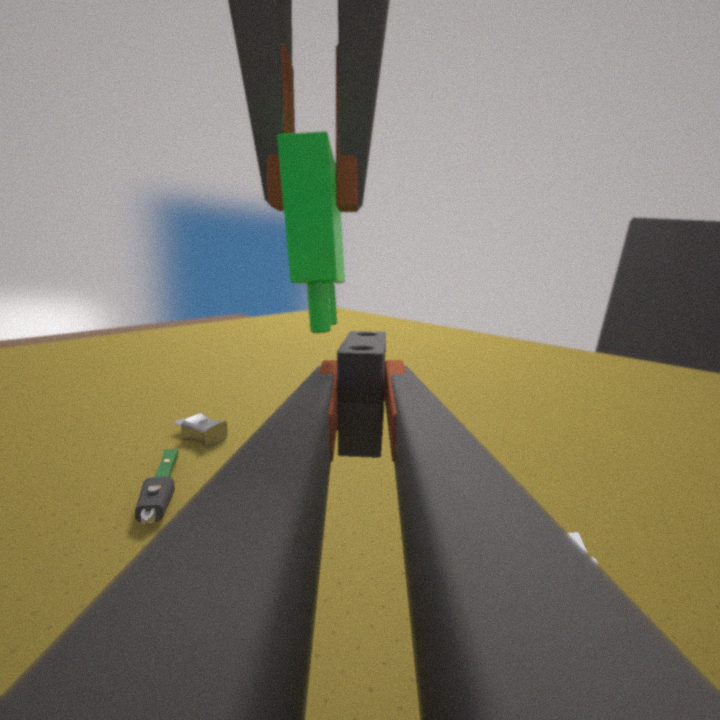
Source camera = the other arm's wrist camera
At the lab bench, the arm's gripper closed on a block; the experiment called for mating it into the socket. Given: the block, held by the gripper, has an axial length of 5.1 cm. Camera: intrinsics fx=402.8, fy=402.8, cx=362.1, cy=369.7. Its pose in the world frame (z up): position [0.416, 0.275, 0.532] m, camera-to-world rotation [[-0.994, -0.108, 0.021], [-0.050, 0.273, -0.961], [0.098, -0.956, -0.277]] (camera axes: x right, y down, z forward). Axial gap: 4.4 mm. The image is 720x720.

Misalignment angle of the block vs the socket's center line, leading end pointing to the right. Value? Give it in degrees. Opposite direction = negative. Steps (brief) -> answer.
Leading end at x=325, y=328
50 mm back along its center line: x=313, y=159
If it were straight, that would be at x=322, y=156
The difference has a component of 10.2 px to the left
At about 3.43 px/mm, that's 10.2 / 3.43 = 3.0 mm
Its back end leans asin(3.0 / 50) = 3° that way, so its leading end points to the right
Answer: 3

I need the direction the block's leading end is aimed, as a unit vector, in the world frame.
[-0.15, 0.08, -0.98]

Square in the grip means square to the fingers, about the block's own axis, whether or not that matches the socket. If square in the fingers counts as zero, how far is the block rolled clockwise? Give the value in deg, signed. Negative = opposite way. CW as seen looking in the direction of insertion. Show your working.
Across its leading end, its midline runs from x=315, y=328 to x=334, y=327
Square in the fingers, that would run from x=315, y=328 to x=334, y=327
So it's rolled about 0°
Answer: 0

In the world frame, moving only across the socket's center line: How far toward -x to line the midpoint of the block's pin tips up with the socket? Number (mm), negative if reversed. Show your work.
Move to the right ≈ 12.8 mm, along [-0.99, -0.09, 0.09]
Move further from the camera ≈ 2.7 mm, along [0.09, -1.00, -0.03]
x: 12.8 × -0.99 + 2.7 × 0.09 = -12.4 mm
Answer: 12.4

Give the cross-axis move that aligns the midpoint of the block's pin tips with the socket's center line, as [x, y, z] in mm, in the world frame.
[-12.5, -3.8, 1.1]

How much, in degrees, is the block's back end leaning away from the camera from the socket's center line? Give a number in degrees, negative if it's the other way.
4

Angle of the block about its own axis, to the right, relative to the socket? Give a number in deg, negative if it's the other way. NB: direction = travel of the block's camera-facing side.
4

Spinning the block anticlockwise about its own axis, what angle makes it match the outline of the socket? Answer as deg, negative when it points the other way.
-4

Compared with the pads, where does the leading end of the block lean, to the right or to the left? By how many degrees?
4° right
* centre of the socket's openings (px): x=364, y=340
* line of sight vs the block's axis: 85°
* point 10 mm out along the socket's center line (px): x=364, y=310
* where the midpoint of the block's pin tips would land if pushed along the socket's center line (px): x=325, y=342
